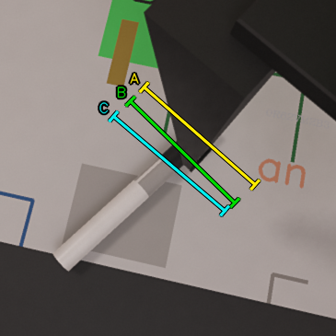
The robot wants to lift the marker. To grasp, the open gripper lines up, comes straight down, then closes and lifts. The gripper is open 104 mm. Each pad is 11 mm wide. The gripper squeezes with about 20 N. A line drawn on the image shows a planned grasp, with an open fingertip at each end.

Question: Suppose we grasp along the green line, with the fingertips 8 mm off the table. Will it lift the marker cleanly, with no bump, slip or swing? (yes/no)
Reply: yes
